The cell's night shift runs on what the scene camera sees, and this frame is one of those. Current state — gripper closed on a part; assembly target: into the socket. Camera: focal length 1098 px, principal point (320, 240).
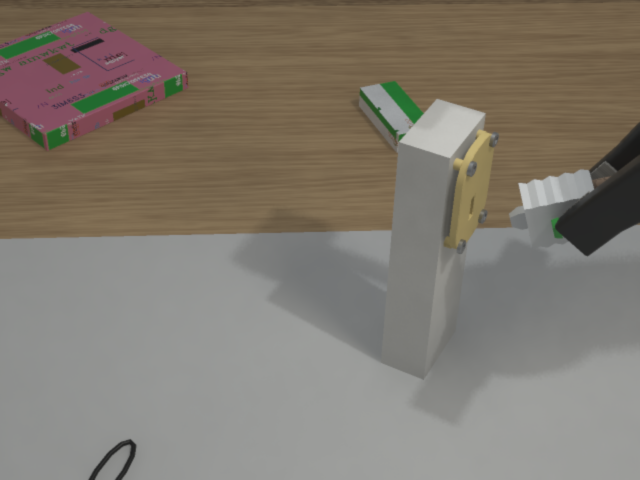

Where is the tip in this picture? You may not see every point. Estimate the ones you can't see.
(510, 220)

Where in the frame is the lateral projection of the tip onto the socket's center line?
(511, 220)

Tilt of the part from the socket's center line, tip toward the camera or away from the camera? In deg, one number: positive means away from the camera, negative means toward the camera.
-11.1

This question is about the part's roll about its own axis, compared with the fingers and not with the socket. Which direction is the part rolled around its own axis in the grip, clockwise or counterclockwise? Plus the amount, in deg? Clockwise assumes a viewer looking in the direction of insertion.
counterclockwise, 20.2 deg

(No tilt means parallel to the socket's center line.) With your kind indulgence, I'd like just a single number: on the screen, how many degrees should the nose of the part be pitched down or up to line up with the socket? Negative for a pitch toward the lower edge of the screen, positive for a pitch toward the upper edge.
+30.6°

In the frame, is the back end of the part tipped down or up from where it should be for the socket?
up

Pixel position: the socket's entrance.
(472, 207)

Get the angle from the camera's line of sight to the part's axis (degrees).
89.2 deg

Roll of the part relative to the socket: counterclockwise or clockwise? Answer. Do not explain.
counterclockwise

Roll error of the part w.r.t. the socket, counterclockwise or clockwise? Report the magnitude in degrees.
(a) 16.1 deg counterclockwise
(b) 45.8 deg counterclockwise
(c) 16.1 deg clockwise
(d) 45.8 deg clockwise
a

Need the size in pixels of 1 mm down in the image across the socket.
2.2

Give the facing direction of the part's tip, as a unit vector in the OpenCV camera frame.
[-0.96, 0.21, 0.18]

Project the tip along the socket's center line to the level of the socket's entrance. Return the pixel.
(471, 207)

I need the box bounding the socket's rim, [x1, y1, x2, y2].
[468, 194, 475, 220]

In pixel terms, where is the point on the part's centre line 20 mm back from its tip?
(555, 210)

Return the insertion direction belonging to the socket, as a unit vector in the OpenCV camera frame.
[-0.88, -0.32, 0.36]
